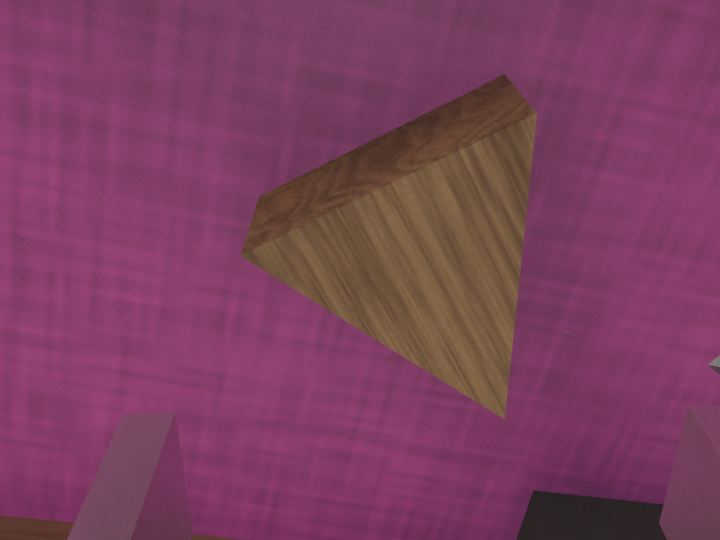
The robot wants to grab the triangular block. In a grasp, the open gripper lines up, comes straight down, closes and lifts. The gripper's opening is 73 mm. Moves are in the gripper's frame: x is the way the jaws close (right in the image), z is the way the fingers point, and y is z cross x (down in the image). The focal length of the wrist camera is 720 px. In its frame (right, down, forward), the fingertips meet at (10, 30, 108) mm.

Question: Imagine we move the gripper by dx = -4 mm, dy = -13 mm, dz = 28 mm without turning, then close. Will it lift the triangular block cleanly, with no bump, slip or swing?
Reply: No

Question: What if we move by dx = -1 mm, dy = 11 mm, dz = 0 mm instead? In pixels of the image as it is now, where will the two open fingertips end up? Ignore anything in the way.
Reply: (185, 522) and (649, 516)

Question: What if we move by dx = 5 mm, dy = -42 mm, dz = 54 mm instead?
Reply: (242, 99) and (626, 94)
